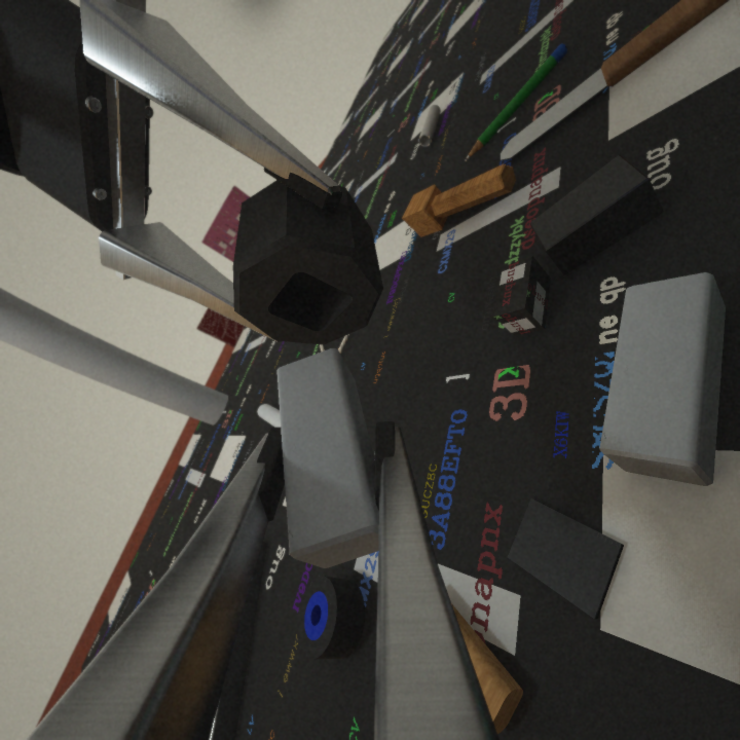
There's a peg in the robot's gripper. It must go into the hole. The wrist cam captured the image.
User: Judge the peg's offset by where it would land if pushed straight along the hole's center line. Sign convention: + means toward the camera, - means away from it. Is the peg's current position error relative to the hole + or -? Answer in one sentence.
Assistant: The error is -.
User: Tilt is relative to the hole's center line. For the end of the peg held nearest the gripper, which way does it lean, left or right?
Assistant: right
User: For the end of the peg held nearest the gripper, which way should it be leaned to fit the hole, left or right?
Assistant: left
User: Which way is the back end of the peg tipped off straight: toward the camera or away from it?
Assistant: The back end is tipped toward the camera.
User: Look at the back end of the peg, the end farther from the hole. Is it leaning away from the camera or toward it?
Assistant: Toward it
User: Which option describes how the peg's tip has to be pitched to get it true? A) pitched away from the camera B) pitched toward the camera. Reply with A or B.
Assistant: B
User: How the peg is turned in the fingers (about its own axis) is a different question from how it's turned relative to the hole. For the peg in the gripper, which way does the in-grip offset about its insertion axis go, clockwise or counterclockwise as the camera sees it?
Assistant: counterclockwise
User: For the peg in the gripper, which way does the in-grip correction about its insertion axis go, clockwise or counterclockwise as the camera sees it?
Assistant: clockwise
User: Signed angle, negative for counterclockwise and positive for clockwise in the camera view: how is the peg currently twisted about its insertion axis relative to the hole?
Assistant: 36°
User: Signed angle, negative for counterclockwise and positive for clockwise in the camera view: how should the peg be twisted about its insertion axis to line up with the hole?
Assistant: -36°
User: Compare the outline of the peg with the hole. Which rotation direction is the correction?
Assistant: Counterclockwise
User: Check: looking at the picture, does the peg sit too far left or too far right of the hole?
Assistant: Too far right
